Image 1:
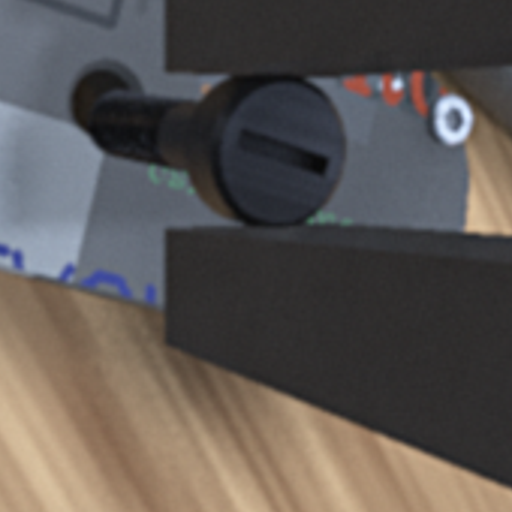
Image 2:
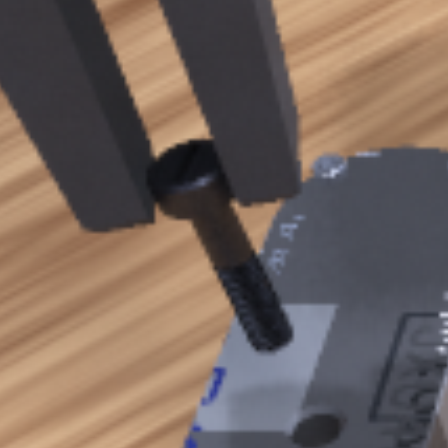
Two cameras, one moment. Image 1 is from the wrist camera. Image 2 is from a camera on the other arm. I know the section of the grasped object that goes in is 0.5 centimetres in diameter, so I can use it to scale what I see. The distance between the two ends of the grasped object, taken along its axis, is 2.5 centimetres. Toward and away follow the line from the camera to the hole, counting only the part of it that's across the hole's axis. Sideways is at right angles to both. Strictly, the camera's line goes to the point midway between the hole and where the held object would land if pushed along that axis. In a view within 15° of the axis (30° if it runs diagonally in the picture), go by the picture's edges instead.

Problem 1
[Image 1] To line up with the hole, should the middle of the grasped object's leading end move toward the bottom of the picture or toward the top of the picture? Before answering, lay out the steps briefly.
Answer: Tip at (116, 123), hole at (106, 104)
Gap along the axis ≈ 10.0 mm
Pushed straight in, it lands at (58, 125)
Its miss has a component of 19.3 px toward the bottom of the picture
Scale that way ≈ 12.37 px/mm
Offset = 19.3 / 12.37 = 1.6 mm
Answer: up

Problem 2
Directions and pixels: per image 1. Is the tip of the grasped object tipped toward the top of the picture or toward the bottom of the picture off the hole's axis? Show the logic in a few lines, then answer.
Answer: Tip at (116, 123)
20 mm back along its center line: (245, 146)
If it were straight, that would be at (263, 118)
The difference has a component of 26.6 px toward the bottom of the picture
At about 15.89 px/mm, that's 26.6 / 15.89 = 1.7 mm
Its rear end leans asin(1.7 / 20) = 5° that way, so its tip points toward the top of the picture
Answer: up

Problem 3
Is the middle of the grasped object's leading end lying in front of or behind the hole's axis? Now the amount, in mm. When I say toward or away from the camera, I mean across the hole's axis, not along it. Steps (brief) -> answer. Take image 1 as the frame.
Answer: Image 1: tip at (116, 123), hole at (106, 104)
Image 2: tip at (273, 340), hole at (314, 426)
Let g be the gap along the axis, d the offset away from image 1's camera, and s the offset downward in image 1
s ≈ 1.6 mm
In image 1 it looks 0.7 mm out along the axis: 0.46 g + 0.89 d - 0.01 s = 0.7
In image 2 it looks 10.6 mm out along the axis: 0.76 g - 0.64 d + 0.11 s = 10.6
Solving: g = 10.0 mm, d = -4.4 mm
Answer: in front, 4.4 mm

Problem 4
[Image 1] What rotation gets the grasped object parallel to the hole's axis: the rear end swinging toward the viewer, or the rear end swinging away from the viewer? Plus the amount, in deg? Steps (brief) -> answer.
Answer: If it were straight, the grasped object would be seen about 28° from end-on
It's seen about 24° from end-on
Its rear end leans 28 - 24 = 4° toward the viewer, so its tip points away from the viewer
Answer: away, 4°
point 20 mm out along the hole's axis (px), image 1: (237, 96)
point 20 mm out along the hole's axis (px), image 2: (264, 295)
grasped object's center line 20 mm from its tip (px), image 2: (204, 198)
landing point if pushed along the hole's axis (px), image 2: (298, 404)

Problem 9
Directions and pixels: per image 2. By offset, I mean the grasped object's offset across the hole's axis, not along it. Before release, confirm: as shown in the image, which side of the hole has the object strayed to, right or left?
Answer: Left
